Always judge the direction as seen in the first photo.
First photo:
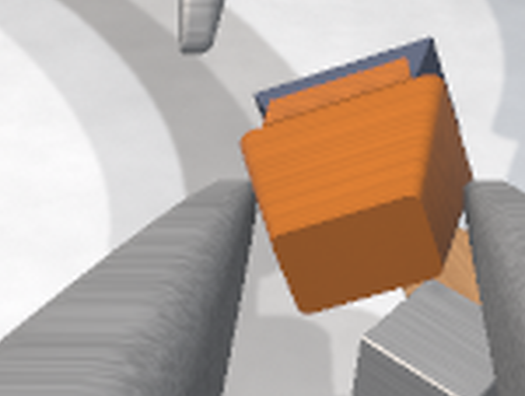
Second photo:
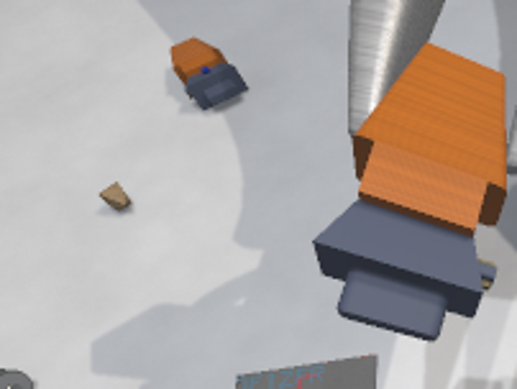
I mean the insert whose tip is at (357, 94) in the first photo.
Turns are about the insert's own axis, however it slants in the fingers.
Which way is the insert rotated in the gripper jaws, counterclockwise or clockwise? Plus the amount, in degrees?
Counterclockwise, 18.3°
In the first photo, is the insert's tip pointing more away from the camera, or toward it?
Away
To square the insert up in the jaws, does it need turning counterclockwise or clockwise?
Clockwise
